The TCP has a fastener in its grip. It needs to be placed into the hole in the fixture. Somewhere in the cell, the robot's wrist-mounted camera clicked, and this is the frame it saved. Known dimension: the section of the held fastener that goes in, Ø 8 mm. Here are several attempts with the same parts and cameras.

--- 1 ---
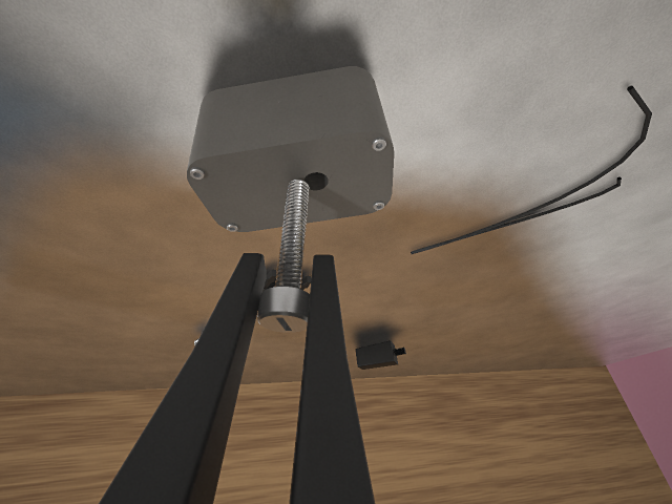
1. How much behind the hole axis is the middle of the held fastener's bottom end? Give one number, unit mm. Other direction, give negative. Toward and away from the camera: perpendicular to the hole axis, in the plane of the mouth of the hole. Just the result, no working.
-0.6
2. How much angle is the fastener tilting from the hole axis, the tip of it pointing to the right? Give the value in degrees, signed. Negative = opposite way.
+6
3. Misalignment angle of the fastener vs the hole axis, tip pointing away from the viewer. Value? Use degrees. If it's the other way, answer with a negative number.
0
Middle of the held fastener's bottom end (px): [298, 186]

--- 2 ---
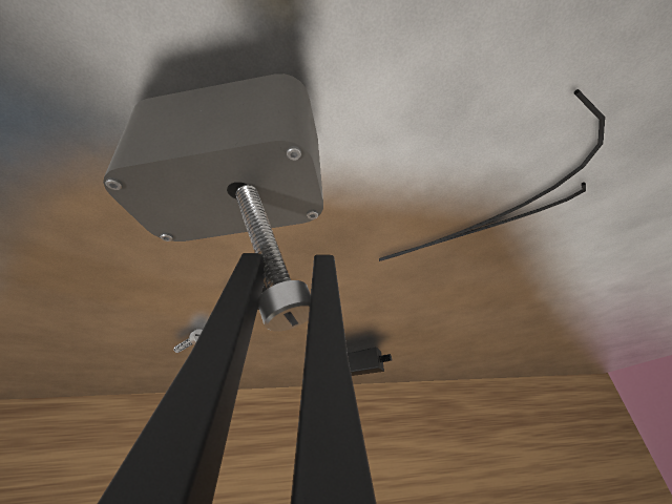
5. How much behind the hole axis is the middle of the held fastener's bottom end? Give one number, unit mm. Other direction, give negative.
-1.0
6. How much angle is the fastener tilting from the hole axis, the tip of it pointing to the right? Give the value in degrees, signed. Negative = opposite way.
-17
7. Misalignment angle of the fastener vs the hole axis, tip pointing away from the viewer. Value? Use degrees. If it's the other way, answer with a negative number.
+6
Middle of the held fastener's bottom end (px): [246, 192]

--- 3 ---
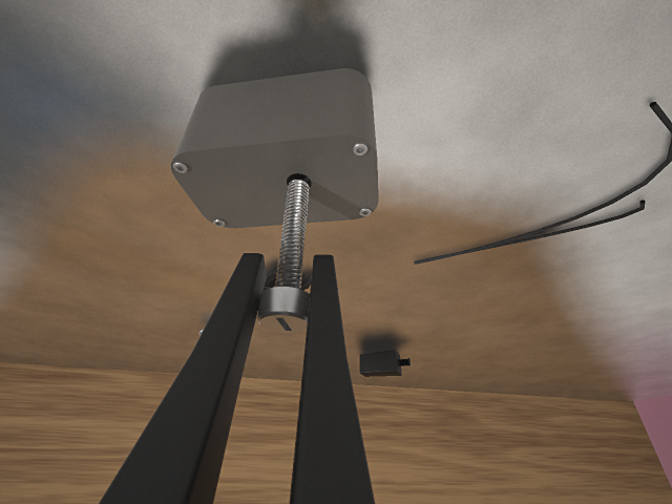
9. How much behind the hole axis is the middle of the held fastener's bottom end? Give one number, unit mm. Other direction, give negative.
0.0
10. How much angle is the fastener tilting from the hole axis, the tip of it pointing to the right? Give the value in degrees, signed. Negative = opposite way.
0
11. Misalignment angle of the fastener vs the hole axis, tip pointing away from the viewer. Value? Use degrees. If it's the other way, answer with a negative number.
0
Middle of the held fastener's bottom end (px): [298, 186]

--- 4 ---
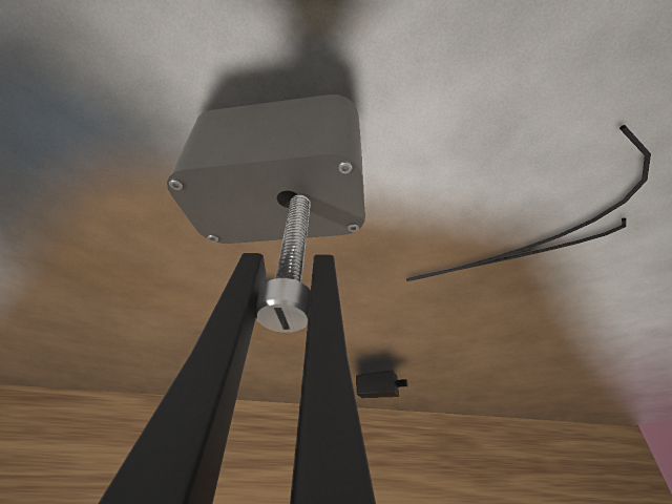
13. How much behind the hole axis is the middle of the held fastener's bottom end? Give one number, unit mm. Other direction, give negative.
-1.1
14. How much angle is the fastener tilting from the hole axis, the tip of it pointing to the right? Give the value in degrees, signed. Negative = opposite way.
+2
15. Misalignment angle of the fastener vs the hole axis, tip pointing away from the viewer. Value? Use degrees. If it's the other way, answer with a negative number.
+8
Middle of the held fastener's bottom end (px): [300, 202]

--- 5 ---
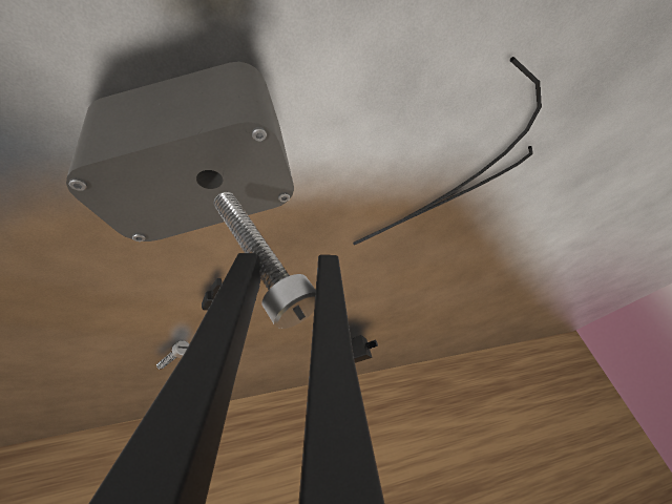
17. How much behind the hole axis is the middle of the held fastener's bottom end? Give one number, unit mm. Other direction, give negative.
+0.4
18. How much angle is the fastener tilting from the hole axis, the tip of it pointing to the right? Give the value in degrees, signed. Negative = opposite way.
-20
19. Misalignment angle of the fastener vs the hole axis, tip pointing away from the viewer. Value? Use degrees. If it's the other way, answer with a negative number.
+6
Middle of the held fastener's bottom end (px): [224, 200]

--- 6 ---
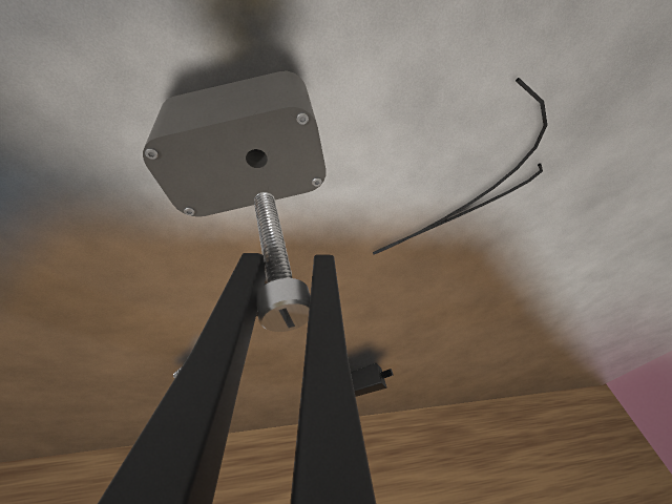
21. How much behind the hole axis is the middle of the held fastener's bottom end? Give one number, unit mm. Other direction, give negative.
-0.4
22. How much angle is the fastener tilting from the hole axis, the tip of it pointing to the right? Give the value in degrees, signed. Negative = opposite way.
-5
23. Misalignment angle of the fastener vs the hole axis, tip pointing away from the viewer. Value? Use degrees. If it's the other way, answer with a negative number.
+1
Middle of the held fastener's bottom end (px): [264, 200]
